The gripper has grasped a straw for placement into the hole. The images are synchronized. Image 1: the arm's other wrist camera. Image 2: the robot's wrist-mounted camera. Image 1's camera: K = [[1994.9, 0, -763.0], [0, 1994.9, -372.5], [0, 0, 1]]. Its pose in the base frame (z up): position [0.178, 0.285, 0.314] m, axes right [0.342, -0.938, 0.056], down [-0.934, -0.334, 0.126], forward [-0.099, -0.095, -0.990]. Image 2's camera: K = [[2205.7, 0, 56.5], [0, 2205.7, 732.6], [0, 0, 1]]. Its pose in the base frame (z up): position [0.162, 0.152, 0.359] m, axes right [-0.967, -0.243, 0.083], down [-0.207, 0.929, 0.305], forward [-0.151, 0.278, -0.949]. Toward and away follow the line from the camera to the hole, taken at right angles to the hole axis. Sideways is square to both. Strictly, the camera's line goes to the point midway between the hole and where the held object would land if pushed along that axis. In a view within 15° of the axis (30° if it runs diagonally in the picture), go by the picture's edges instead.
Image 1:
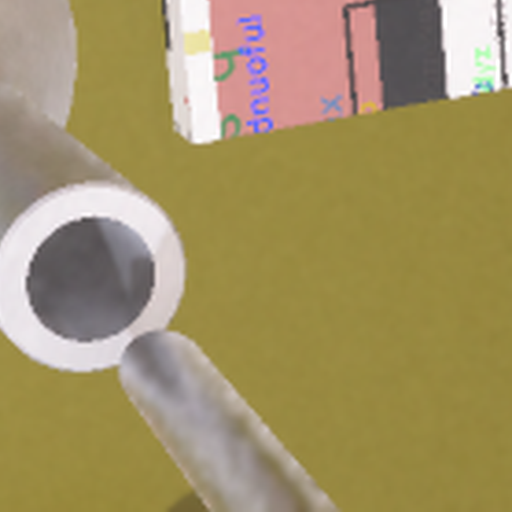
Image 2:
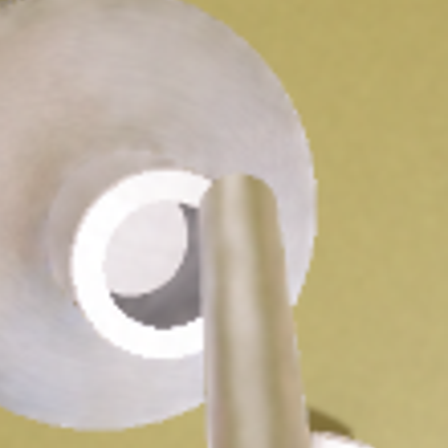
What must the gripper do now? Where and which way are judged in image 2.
Tilt the straw's tail end 6.8 deg to the right and 14.7 deg toward the top of the picture, pivoting on its tip. Shift the straw 6 mm to the left and 5 mm toward the bottom of the picture. Then push it straight in.
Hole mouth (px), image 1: (90, 279)
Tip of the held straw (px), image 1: (163, 372)
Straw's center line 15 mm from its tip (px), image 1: (210, 431)
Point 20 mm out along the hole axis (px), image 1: (200, 382)
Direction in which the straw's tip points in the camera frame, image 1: [0.19, 0.02, 0.98]
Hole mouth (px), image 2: (165, 265)
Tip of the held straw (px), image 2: (237, 213)
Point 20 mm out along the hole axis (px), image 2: (193, 288)
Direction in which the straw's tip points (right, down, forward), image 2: [0.04, -0.54, 0.84]
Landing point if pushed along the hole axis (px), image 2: (229, 209)
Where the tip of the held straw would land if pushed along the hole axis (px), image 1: (135, 344)
